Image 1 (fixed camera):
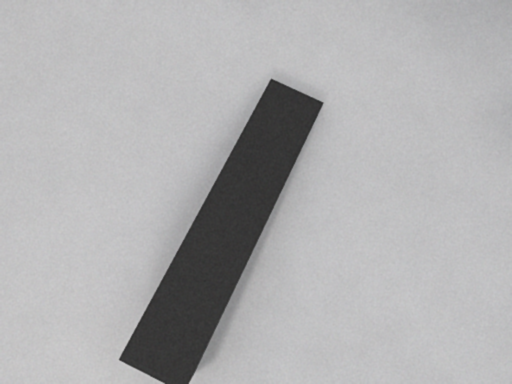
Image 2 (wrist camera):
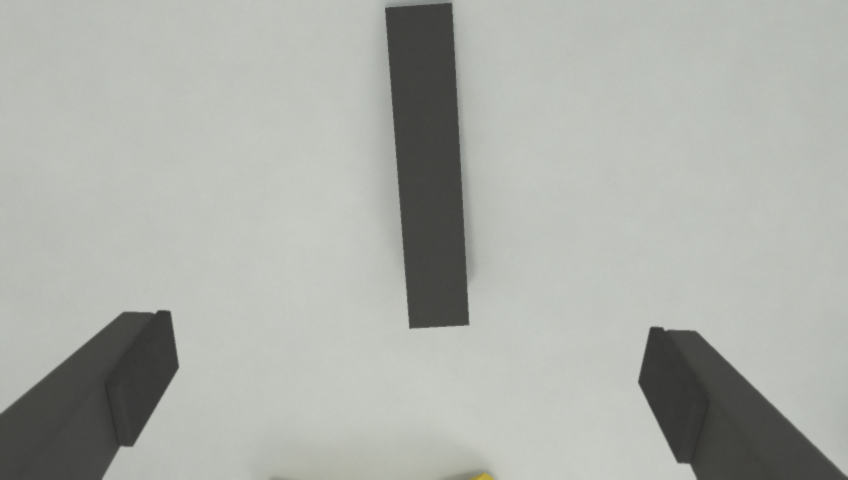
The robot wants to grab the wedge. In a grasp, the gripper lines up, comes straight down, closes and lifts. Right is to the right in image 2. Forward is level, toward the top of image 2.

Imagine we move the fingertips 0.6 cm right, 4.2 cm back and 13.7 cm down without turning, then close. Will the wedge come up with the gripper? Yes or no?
Yes

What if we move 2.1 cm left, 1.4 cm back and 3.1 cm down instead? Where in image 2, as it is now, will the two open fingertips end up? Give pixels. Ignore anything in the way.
(142, 316) and (502, 328)
